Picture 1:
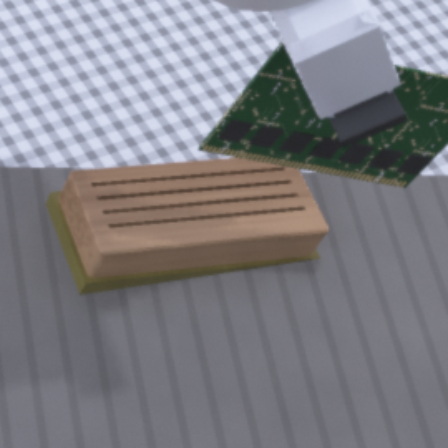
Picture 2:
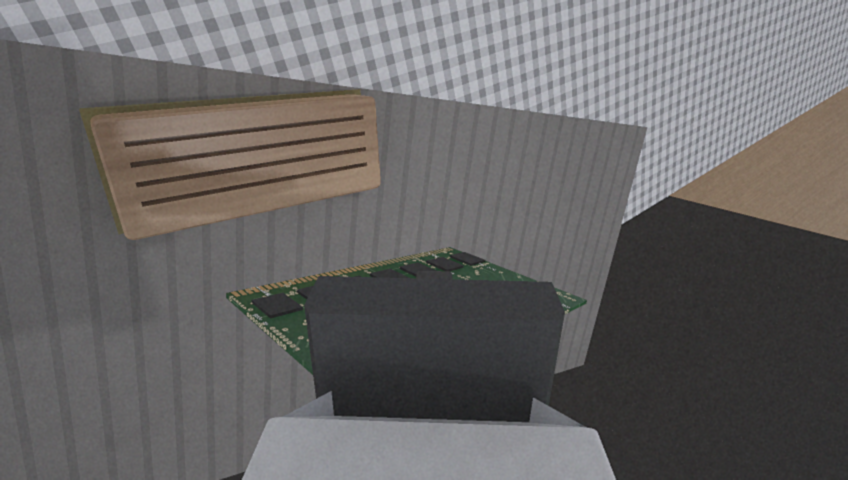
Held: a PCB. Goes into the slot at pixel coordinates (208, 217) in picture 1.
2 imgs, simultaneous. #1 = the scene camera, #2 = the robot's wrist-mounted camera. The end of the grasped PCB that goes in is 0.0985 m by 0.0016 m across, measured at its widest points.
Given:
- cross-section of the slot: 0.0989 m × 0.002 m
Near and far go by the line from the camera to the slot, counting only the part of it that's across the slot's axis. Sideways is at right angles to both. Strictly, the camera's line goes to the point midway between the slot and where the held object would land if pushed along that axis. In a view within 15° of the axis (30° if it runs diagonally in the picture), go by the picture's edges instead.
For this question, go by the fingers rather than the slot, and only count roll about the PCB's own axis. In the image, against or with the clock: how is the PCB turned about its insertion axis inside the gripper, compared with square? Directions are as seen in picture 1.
with the clock
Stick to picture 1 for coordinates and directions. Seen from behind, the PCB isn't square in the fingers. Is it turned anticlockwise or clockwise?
clockwise
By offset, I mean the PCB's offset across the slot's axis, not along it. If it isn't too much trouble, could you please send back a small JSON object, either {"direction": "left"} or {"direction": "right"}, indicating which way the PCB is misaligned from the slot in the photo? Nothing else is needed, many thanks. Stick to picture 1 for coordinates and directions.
{"direction": "right"}
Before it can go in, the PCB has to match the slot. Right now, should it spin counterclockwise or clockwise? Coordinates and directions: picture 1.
counterclockwise
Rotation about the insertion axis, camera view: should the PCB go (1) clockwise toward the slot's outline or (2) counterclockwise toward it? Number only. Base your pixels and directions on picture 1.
2
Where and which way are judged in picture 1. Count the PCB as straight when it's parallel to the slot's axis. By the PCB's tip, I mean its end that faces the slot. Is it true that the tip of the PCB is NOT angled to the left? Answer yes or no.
no
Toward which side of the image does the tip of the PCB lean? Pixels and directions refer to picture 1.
Left
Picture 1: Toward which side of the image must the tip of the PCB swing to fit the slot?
Right
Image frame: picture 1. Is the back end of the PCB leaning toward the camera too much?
No
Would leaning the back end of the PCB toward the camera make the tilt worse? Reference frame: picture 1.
No
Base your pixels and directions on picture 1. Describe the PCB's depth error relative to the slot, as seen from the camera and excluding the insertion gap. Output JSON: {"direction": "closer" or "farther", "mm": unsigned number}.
{"direction": "closer", "mm": 7}
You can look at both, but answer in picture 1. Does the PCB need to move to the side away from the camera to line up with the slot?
Yes
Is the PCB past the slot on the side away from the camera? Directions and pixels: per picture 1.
No
